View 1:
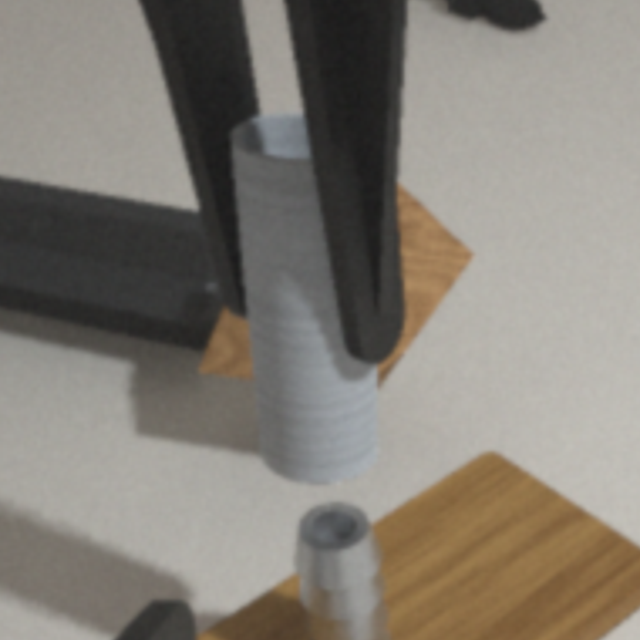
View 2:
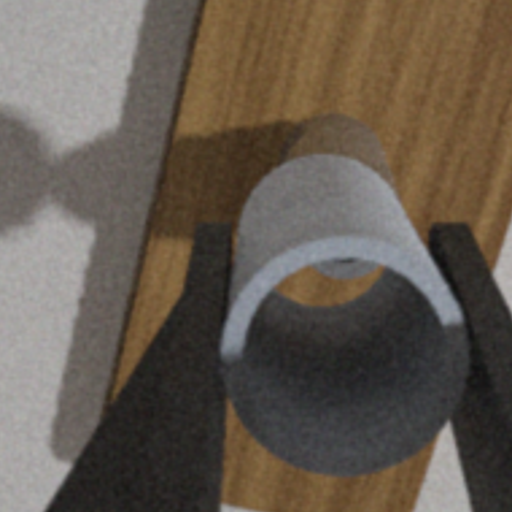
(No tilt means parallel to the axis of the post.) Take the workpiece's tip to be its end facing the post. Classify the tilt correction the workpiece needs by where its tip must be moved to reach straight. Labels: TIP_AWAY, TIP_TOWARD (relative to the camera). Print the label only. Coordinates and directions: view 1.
TIP_AWAY
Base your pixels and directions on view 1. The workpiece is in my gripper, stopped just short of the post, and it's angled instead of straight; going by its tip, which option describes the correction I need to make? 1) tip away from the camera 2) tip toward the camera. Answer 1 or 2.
1
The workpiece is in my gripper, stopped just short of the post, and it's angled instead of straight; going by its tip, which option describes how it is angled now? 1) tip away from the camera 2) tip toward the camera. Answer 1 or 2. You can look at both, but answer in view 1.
2
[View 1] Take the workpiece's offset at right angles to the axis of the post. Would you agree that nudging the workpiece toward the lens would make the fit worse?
No
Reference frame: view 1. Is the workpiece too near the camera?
No
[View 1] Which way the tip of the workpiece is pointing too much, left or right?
It points too much to the left.
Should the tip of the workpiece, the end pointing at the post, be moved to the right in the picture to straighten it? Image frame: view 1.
Yes
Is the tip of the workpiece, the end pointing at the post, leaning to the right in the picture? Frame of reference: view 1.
No
